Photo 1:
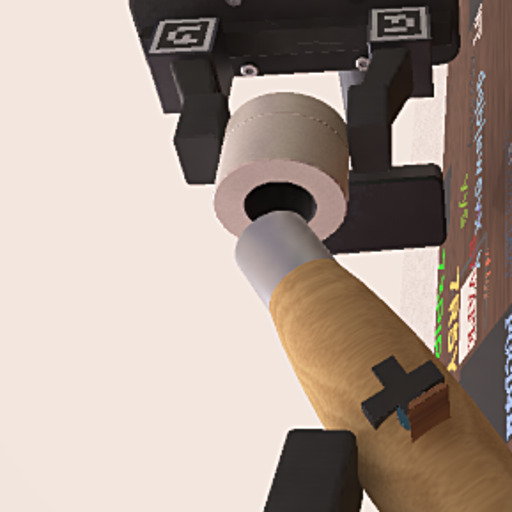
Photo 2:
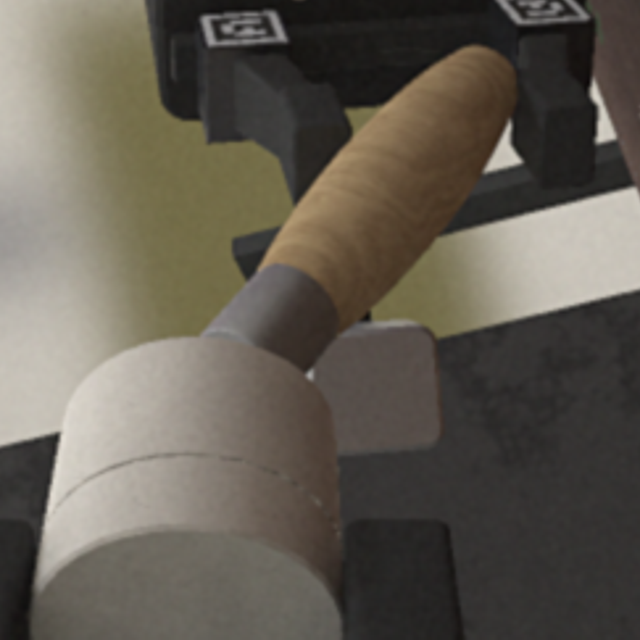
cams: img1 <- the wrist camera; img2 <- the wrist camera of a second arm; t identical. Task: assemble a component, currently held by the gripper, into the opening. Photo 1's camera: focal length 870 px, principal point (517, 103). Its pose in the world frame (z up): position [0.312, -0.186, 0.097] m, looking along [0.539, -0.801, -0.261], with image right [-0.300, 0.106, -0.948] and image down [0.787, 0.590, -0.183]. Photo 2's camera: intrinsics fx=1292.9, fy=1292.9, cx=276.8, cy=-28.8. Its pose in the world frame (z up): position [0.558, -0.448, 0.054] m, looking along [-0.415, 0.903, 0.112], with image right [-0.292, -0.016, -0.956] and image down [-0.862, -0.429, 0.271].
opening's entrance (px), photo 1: (280, 206)
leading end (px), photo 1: (269, 240)
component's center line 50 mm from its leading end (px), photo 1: (409, 430)
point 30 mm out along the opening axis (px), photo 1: (267, 312)
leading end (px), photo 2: (239, 373)
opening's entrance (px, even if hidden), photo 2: (200, 435)
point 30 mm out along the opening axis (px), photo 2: (212, 255)
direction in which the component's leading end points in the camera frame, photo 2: [-0.52, 0.41, -0.75]
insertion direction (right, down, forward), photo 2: [0.00, 0.48, -0.88]
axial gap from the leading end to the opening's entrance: 28 mm
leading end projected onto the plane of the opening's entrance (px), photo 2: (232, 550)
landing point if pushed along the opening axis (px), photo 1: (282, 143)

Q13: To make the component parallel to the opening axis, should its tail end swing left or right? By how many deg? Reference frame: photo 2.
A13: left, 31°

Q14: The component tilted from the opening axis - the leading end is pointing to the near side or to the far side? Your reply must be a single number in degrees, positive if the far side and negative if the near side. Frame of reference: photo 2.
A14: 2

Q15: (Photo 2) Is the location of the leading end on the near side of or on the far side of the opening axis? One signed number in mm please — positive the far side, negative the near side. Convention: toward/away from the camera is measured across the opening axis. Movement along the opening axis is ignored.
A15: 19

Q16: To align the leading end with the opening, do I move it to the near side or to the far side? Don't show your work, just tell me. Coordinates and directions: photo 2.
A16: near side
